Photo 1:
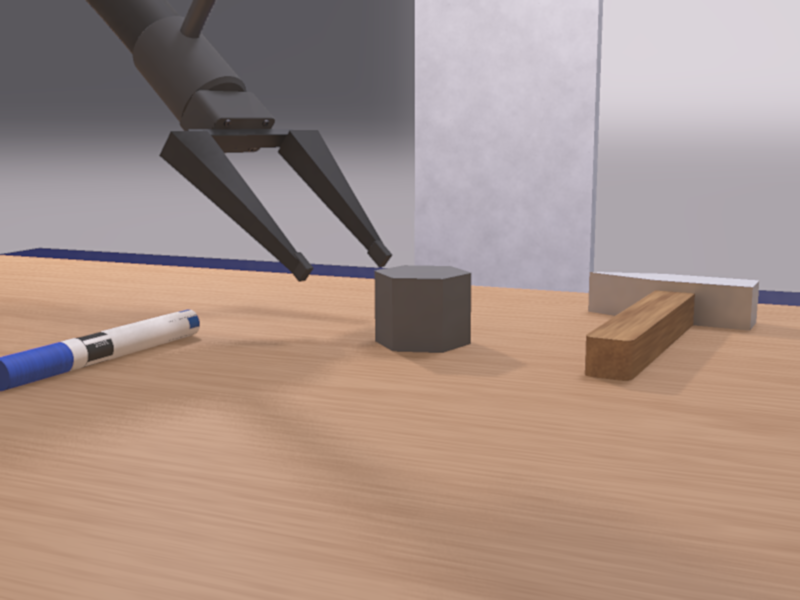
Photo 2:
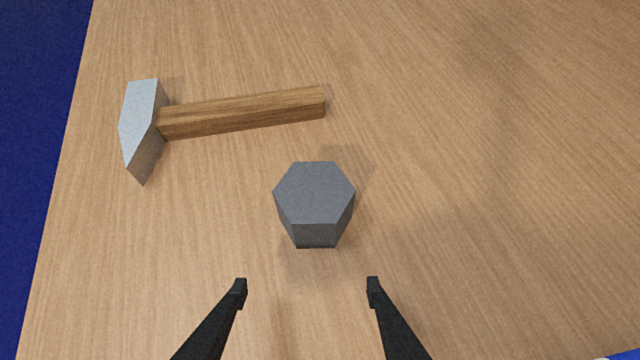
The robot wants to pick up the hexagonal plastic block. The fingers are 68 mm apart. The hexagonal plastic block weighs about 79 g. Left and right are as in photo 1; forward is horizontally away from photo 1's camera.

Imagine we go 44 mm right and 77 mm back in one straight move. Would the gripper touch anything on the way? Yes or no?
Yes
